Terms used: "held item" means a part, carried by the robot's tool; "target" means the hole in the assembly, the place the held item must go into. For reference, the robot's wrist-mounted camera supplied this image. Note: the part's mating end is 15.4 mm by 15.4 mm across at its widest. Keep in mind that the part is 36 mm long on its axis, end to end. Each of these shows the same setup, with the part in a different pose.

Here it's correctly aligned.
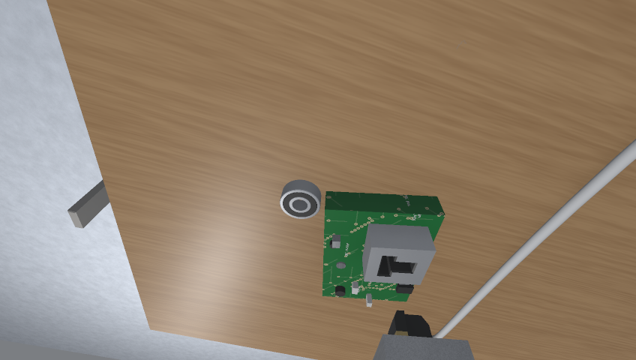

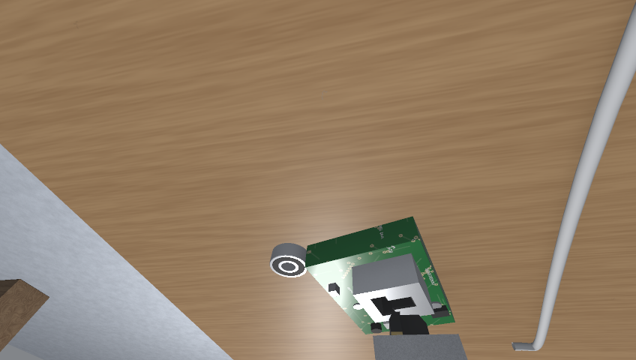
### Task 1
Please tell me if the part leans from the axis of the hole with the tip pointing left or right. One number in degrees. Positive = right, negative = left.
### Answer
-1
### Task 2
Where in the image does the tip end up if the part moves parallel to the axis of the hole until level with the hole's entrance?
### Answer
(401, 298)

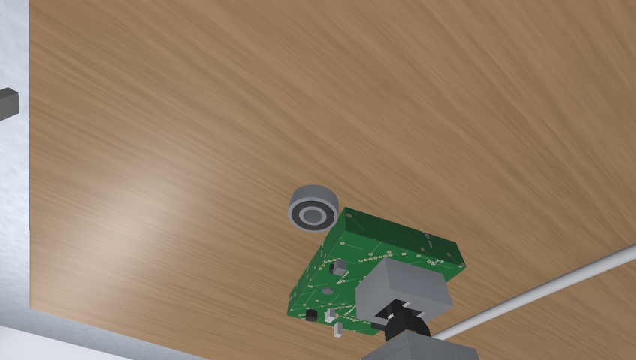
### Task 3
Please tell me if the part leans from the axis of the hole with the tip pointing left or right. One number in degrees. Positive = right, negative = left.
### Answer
0
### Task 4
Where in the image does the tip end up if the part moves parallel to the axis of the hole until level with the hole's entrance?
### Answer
(406, 311)

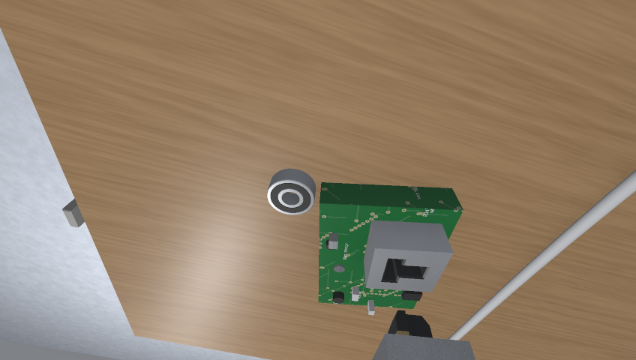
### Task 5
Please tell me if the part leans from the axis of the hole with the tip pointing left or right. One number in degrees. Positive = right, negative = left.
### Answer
0
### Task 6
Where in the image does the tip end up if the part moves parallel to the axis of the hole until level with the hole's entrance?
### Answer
(402, 292)

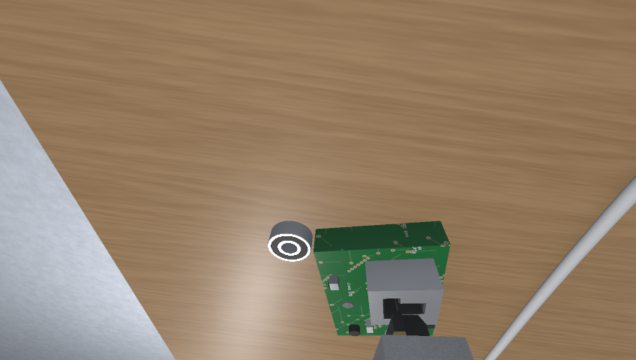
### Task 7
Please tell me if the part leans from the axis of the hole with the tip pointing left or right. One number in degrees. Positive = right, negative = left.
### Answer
-3
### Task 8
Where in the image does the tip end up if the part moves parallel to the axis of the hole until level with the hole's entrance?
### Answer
(402, 309)

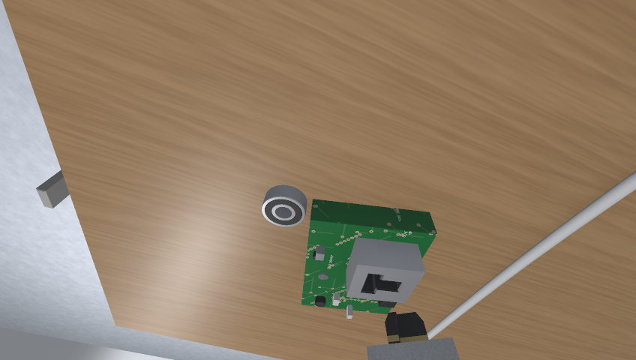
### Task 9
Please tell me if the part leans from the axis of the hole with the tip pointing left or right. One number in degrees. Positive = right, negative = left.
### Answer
-4
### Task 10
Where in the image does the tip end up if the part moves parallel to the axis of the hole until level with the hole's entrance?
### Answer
(397, 284)
